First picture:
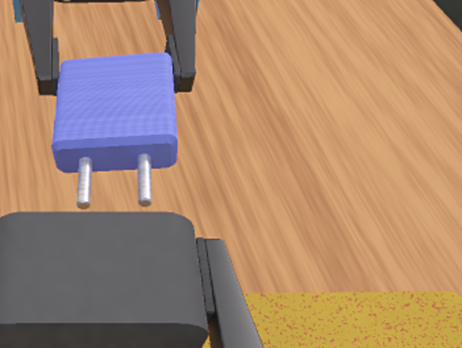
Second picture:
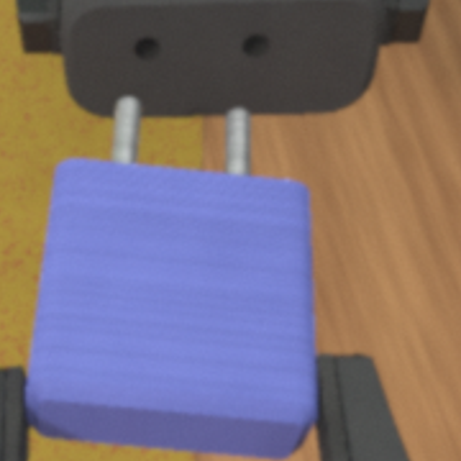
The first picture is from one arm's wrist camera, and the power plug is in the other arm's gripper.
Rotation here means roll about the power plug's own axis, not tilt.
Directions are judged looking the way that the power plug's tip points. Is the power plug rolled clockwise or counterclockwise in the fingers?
clockwise
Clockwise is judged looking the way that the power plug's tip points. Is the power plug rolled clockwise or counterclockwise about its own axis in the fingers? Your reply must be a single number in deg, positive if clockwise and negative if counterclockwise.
7.1
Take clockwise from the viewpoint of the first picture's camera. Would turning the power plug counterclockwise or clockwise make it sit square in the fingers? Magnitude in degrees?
clockwise, 7.1 degrees
